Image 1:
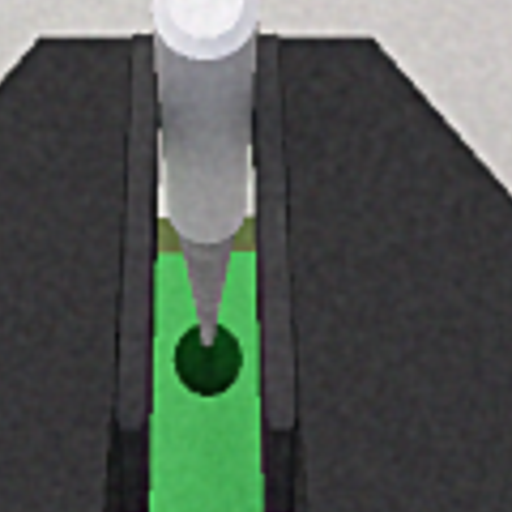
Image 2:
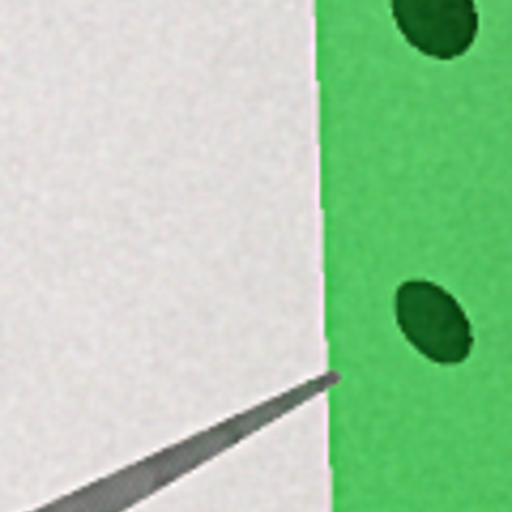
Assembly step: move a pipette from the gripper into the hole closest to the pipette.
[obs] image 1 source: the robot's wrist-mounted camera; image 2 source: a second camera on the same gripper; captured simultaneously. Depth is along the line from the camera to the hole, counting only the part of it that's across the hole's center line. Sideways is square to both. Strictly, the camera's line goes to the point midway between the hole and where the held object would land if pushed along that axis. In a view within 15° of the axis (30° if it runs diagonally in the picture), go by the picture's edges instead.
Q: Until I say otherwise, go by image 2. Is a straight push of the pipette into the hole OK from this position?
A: Yes. It's lined up and straight, so push it straight in.
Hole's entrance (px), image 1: (208, 358)
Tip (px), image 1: (207, 340)
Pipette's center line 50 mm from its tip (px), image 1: (206, 204)
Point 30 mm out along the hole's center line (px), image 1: (208, 292)
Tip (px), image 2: (335, 375)
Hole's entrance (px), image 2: (432, 322)
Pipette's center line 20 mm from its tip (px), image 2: (131, 484)
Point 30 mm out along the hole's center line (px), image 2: (130, 482)
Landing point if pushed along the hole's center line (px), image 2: (433, 323)
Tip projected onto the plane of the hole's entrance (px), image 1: (207, 360)
